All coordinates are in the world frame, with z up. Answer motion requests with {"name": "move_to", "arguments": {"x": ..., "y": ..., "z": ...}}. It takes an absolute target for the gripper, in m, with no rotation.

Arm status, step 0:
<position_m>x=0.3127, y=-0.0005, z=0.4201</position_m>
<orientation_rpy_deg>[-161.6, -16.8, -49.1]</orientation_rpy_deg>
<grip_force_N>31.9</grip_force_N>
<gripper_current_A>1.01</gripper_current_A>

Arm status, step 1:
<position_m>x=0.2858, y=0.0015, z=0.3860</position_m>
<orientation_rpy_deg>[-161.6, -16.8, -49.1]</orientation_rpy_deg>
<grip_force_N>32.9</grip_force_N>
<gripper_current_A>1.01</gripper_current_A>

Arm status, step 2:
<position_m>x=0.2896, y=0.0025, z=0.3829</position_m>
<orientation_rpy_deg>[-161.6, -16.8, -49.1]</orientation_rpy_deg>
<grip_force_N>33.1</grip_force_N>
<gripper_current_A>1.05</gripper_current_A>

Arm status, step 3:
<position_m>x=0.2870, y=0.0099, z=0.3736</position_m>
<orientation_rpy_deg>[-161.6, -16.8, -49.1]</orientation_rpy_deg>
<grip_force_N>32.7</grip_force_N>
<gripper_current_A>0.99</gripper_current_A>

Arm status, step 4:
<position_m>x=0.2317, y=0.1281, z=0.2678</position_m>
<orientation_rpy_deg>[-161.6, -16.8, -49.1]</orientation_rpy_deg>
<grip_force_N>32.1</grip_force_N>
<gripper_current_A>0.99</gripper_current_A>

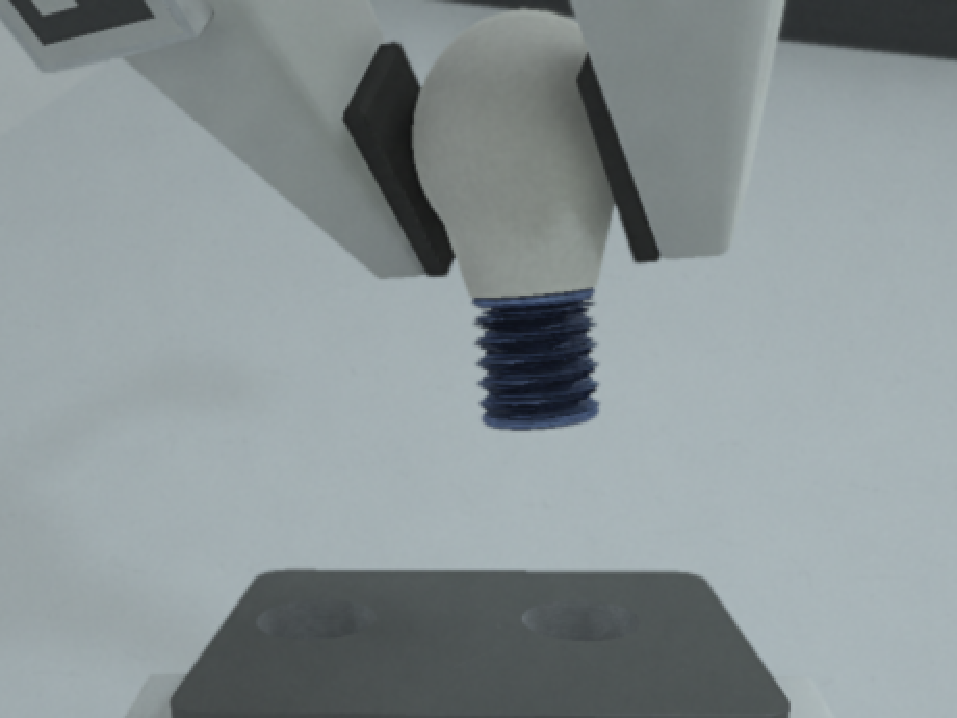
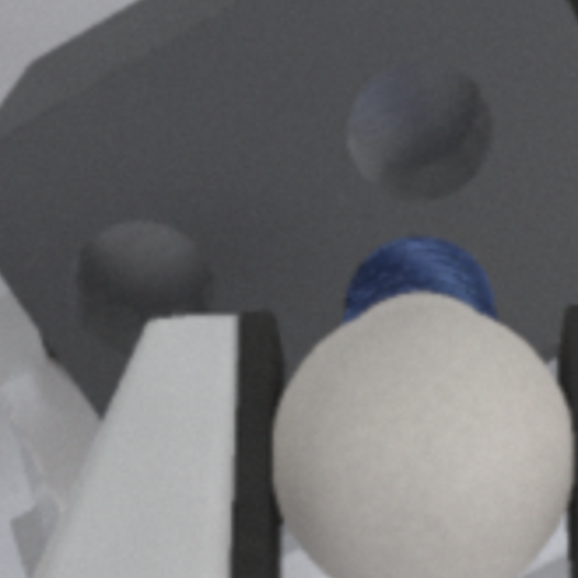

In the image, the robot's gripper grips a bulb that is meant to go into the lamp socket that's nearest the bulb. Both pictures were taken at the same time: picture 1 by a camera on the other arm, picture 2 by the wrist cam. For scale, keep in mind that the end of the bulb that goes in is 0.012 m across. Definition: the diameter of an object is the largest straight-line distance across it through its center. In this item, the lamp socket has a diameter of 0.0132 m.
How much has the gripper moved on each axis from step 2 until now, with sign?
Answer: x=-0.0579, y=0.1256, z=-0.1151
